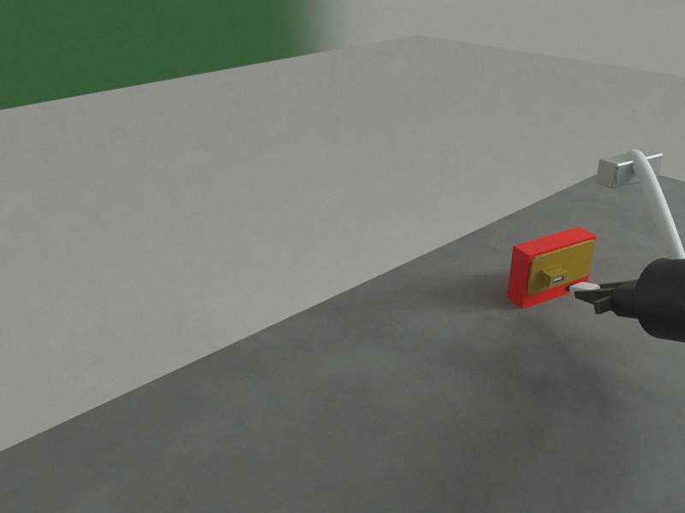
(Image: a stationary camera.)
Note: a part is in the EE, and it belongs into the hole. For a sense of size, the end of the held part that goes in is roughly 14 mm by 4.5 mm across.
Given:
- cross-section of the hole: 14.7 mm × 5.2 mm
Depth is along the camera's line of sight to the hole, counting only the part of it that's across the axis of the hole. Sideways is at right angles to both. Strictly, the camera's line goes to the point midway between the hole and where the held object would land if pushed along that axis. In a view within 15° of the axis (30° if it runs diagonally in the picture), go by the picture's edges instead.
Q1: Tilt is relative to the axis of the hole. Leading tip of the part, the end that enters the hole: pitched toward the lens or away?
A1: Away

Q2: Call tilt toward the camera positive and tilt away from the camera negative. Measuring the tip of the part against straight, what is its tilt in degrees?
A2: -11.0°

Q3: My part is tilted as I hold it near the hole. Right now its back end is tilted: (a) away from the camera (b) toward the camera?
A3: b

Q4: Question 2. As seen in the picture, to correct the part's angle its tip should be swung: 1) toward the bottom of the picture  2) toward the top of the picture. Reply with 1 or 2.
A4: 2

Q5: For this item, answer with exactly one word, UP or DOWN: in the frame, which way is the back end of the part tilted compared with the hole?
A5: UP

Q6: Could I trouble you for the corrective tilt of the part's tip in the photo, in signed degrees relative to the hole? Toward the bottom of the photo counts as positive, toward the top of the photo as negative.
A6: -17.1°
